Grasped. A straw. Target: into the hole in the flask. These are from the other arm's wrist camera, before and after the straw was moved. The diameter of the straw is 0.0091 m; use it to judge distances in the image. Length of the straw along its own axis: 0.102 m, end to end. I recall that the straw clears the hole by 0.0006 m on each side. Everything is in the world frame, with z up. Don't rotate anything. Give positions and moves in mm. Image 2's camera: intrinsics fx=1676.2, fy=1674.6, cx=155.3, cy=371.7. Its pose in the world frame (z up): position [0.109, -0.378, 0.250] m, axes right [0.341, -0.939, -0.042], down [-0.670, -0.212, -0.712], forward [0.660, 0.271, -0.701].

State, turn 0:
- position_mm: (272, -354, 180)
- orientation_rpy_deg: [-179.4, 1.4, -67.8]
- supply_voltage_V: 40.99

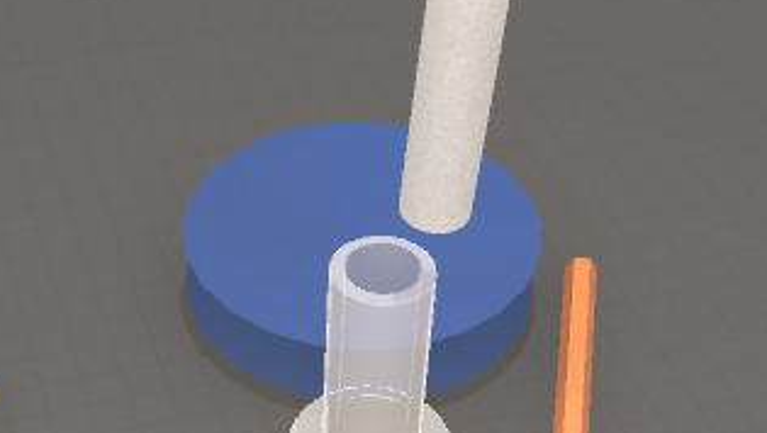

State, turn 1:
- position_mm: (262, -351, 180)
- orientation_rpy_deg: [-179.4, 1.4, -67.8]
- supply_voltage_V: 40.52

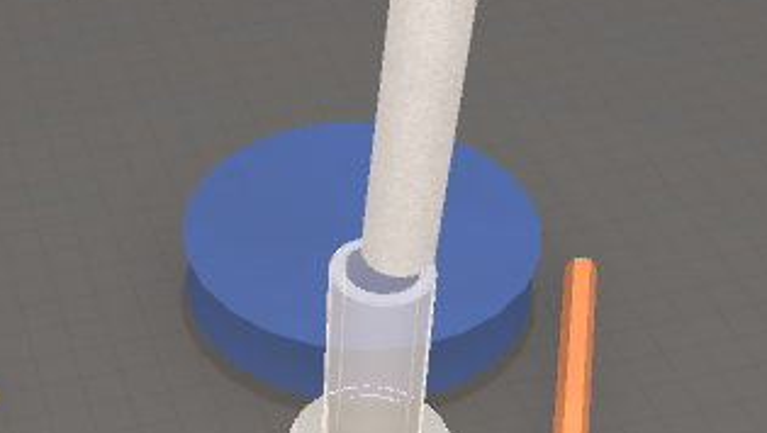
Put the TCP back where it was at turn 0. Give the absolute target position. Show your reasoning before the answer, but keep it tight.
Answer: Now at (262, -351, 180)
Move by (10, -3, 0)
x: 262 + 10 = 272
y: -351 - 3 = -354
z: 180 + 0 = 180
So: (272, -354, 180)
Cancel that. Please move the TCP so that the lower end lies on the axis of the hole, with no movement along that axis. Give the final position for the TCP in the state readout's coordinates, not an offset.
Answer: (271, -347, 180)
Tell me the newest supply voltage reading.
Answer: 40.52 V
